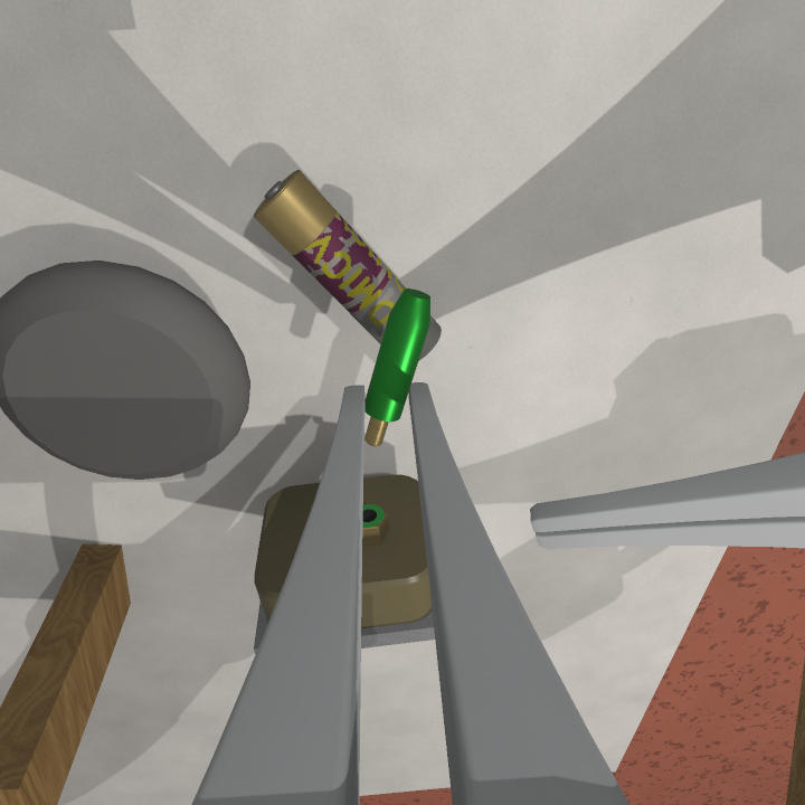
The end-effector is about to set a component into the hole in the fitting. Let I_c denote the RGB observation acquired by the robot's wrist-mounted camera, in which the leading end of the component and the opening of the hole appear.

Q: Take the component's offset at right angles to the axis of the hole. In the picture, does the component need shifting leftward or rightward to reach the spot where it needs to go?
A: It needs shifting leftward.

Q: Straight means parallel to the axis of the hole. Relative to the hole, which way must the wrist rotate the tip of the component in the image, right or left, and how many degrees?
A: Right, 20 degrees

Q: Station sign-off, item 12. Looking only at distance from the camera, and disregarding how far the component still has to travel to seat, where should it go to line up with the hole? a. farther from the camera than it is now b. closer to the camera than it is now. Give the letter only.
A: a

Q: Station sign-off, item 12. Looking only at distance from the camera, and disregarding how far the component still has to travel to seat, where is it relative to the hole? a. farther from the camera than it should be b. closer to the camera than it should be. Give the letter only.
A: b

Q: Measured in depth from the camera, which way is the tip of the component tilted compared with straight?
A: Toward the camera

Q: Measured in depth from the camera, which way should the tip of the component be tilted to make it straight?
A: Away from the camera

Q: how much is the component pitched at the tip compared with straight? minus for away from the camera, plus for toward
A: +4°
